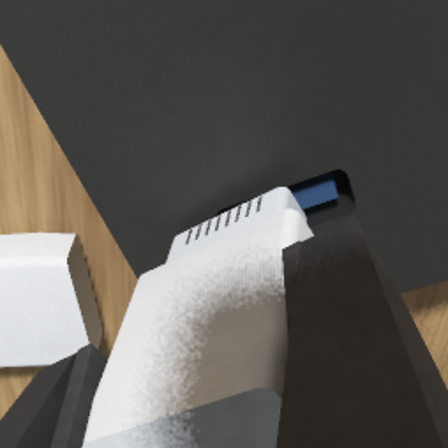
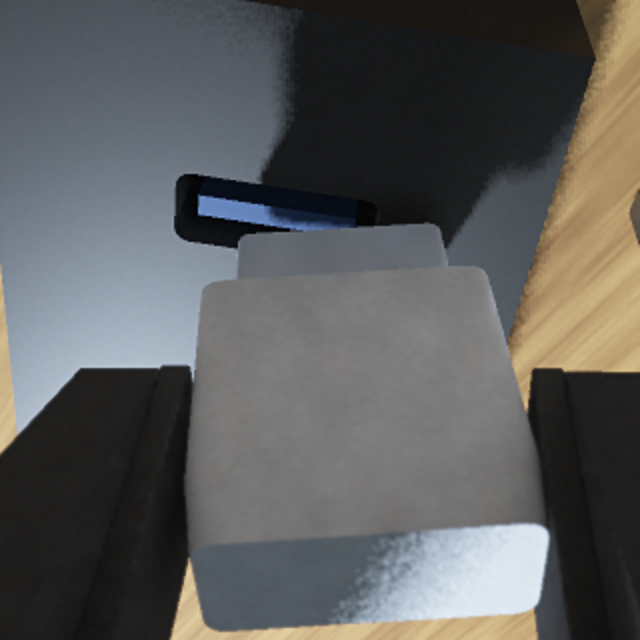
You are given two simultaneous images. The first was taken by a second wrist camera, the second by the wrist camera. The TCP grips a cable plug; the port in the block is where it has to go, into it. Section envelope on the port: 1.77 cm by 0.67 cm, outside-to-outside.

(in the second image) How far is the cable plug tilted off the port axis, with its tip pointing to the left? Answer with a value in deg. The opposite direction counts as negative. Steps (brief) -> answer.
Tip at (340, 258)
30 mm back along its center line: (364, 516)
If it were straight, that would be at (312, 509)
The difference has a component of 53.2 px to the right
At about 15.52 px/mm, that's 53.2 / 15.52 = 3.4 mm
Its tail end leans asin(3.4 / 30) = 7° that way, so its tip points to the left
=> 7

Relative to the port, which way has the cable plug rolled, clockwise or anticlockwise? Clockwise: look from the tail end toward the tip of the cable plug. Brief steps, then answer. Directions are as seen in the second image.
Across its tip, its midline runs from (240, 264) to (439, 252)
Matched to the port, that would run from (240, 249) to (437, 267)
So it's rolled about 10° anticlockwise
=> Anticlockwise

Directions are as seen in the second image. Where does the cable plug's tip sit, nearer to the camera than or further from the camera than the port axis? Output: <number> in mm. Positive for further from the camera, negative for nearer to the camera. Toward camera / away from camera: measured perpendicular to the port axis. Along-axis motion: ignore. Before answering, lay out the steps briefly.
The second image: tip at (340, 258), port at (275, 221)
The first image: tip at (238, 230), port at (285, 211)
Let g be the gap along the axis, d the offset away from the second image's camera, and s the offset to the right in the second image
s ≈ 6.0 mm
In the second image it looks 1.8 mm out along the axis: 0.51 g + 0.86 d - 0.06 s = 1.8
In the first image it looks 1.7 mm out along the axis: 0.5 g - 0.84 d + 0.2 s = 1.7
Solving: g = 2.6 mm, d = 1.0 mm
=> 1.0

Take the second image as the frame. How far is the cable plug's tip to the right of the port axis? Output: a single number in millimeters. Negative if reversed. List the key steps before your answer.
Tip at (340, 258), port at (275, 221)
Gap along the axis ≈ 2.6 mm
Pushed straight in, it lands at (342, 242)
Its miss has a component of 68.8 px to the right
Scale that way ≈ 11.38 px/mm
Offset = 68.8 / 11.38 = 6.0 mm
=> 6.0

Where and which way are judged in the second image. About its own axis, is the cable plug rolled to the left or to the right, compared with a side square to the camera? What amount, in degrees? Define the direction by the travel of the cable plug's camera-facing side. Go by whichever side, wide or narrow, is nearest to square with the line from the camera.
Right, 2°
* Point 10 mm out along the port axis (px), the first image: (288, 254)
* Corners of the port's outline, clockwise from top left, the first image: (212, 212), (345, 166), (359, 211), (231, 252)
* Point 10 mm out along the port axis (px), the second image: (262, 285)
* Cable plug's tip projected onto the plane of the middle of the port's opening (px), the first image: (238, 219)

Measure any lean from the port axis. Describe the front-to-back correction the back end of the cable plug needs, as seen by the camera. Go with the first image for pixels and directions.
Leaning toward the camera

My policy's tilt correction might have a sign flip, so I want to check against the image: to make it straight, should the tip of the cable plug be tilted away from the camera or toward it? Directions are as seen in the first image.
The tip should be tilted away from the camera.
